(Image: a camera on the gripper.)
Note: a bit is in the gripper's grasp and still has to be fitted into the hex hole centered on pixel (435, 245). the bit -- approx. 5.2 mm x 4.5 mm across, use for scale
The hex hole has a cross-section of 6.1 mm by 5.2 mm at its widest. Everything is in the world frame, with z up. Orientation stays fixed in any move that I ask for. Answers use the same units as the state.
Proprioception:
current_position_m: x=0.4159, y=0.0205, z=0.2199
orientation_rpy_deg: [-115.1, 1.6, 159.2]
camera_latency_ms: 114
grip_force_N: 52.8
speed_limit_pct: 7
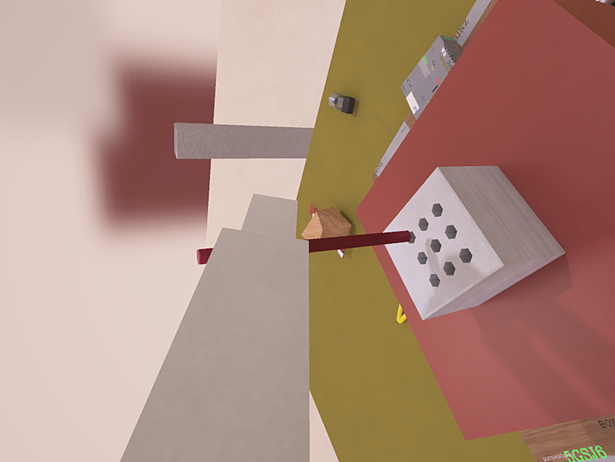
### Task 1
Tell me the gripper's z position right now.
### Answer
0.2199 m

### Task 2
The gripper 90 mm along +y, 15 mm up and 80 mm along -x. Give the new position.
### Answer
x=0.3359, y=0.1105, z=0.2349
